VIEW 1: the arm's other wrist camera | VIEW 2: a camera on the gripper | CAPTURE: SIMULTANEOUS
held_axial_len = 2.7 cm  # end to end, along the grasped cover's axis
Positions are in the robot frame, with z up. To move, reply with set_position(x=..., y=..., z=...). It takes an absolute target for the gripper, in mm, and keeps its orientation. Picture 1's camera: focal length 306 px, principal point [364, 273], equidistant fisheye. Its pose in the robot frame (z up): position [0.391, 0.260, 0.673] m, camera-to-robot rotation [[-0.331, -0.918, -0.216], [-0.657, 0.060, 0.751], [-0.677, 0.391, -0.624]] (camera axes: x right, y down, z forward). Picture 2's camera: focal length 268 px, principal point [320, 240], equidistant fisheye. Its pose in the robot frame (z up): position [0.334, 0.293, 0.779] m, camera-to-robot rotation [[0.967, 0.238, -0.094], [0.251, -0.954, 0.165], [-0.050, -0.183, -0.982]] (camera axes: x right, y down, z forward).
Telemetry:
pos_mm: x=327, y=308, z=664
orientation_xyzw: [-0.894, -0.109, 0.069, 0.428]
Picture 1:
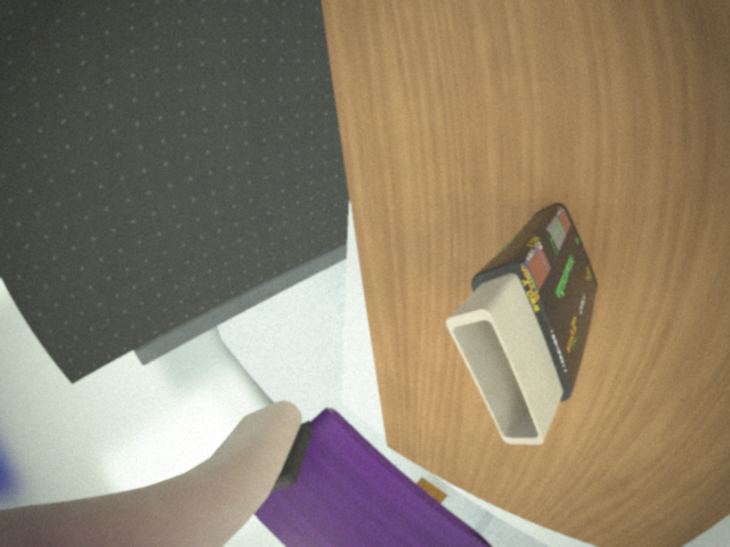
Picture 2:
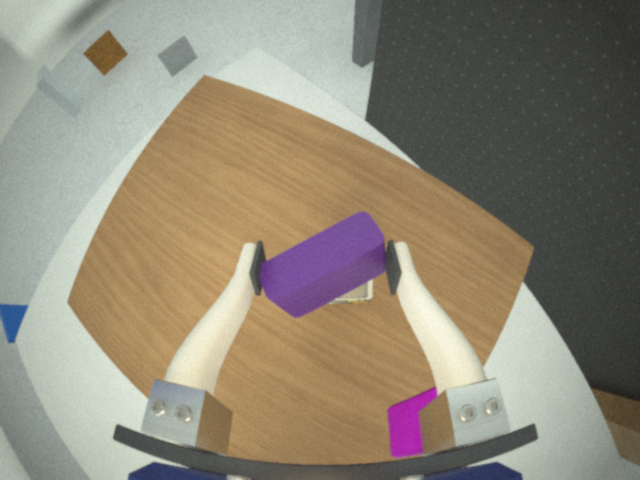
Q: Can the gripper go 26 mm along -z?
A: set_position(x=327, y=308, z=638)
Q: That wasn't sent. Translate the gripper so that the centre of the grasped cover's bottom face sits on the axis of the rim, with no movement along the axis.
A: set_position(x=328, y=304, z=664)
